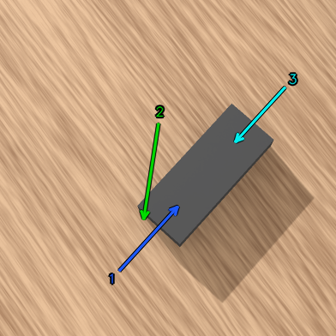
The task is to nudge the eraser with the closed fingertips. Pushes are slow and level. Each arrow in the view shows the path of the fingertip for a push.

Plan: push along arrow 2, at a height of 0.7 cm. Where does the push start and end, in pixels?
From (158, 124) to (143, 218)

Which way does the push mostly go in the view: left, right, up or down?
down

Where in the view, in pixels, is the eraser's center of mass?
(205, 175)

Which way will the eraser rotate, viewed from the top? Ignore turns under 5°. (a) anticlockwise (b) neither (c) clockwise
a
